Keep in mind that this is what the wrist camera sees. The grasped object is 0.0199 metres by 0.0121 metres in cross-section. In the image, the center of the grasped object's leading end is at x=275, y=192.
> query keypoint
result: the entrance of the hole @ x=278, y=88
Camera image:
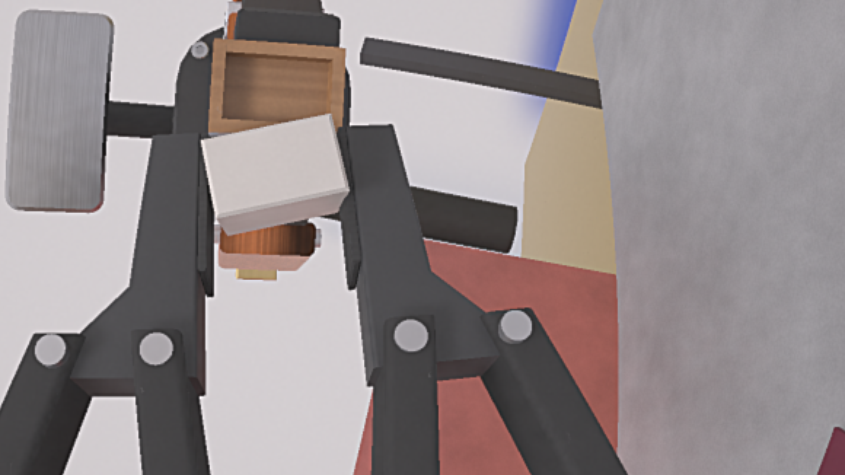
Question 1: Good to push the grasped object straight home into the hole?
Not yet. Tilt the grasped object's tail end 6° right and 13° down in the image, pivoting on its leading end. Twist it 14° clockwise, as seen from its tail end. Move the grasped object 1 mm right and 19 mm up in the image. Then push it straight in.

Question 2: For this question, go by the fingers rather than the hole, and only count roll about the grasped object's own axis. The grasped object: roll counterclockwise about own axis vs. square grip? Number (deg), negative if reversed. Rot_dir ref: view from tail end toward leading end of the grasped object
+9

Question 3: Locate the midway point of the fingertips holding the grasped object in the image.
x=273, y=148

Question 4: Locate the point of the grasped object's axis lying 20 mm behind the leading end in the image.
x=274, y=167

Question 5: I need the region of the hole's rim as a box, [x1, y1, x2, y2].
[221, 51, 333, 125]

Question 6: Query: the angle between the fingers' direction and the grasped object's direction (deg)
68°

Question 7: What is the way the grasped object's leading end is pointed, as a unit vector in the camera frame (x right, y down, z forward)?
[-0.03, 0.19, 0.98]

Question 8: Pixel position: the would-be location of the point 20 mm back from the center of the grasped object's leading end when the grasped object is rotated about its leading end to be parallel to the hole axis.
x=288, y=197

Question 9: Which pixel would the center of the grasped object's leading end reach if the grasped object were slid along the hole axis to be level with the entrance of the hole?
x=272, y=190
